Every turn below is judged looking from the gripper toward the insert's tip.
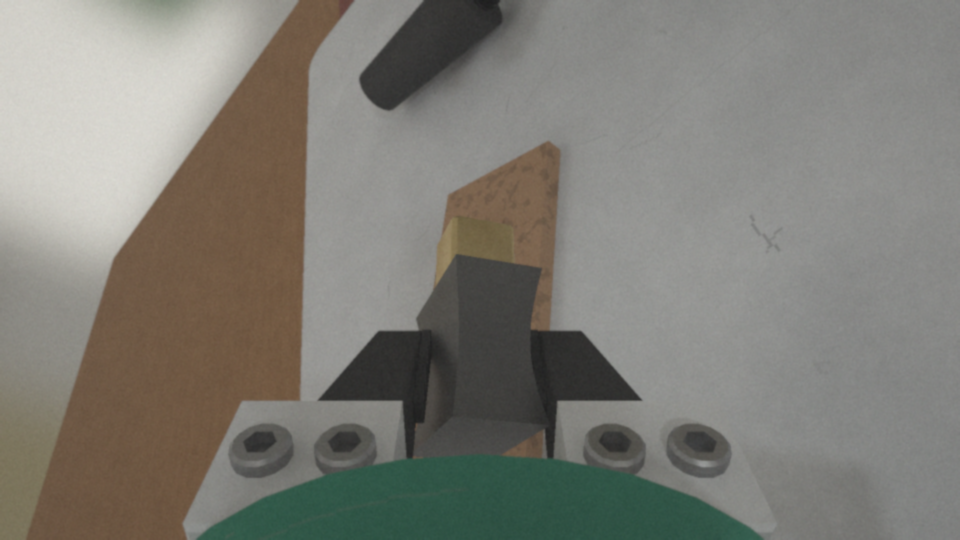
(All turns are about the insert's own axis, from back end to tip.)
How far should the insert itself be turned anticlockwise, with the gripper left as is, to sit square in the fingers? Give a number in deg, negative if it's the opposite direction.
18.5
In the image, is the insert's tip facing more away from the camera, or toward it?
Away
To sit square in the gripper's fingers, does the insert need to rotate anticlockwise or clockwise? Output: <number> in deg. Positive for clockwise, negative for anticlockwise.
-18.5
